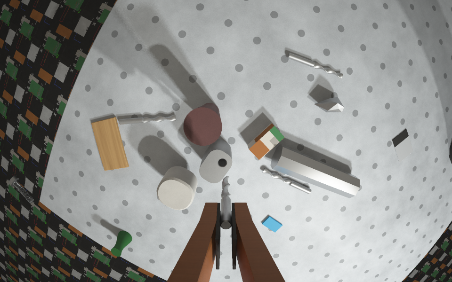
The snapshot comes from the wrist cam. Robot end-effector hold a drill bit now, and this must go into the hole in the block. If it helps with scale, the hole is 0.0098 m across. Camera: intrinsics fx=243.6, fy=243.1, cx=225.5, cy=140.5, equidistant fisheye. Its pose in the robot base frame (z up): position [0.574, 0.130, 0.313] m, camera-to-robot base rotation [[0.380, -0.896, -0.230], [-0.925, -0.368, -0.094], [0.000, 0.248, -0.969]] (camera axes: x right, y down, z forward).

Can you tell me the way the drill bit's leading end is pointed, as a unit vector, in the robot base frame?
[0.00, 0.00, -1.00]

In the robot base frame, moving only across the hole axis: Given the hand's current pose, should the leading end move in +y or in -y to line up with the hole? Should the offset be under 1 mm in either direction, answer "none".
+y

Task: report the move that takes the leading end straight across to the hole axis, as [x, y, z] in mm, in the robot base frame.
[-1.2, 4.1, 0.0]

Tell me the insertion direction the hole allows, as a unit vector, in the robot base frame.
[0.00, 0.00, -1.00]

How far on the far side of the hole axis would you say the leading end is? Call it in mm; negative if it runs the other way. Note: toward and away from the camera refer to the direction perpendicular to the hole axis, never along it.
0
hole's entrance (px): (222, 162)
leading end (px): (225, 178)
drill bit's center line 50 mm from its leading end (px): (225, 203)
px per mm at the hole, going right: 0.9
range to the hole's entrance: 27.9 cm

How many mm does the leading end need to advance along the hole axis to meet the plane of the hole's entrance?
Can't tell exactly from this far: probably 21 to 50 mm. A closer look would help.
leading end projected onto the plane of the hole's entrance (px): (225, 163)
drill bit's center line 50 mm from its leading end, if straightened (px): (225, 203)
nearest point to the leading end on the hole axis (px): (221, 178)
